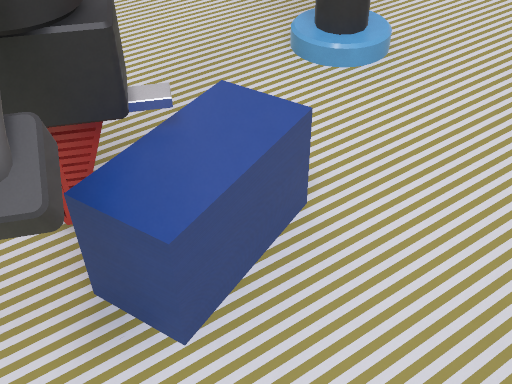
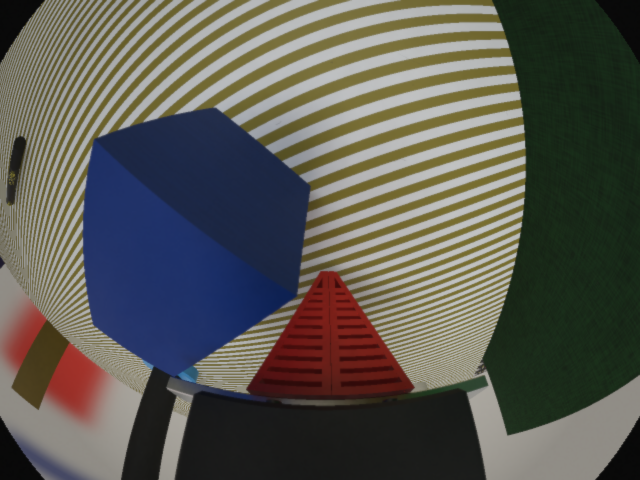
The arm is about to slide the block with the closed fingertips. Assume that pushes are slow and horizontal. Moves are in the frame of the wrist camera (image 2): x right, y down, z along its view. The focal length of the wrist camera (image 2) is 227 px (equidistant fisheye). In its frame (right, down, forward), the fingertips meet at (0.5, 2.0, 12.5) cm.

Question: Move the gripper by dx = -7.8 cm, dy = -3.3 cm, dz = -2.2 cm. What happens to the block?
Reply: It slides, and turns counterclockwise by about 40° (seen from above).

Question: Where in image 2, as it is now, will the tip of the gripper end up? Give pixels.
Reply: (180, 215)

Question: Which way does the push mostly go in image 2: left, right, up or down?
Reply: left

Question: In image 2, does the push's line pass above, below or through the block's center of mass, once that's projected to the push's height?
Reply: Above it

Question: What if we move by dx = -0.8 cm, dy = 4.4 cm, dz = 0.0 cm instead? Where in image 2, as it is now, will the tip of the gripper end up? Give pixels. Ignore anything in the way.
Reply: (313, 348)

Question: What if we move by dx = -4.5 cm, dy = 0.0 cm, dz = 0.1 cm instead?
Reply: (249, 275)

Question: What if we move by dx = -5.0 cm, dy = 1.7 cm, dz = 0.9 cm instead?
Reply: (247, 300)
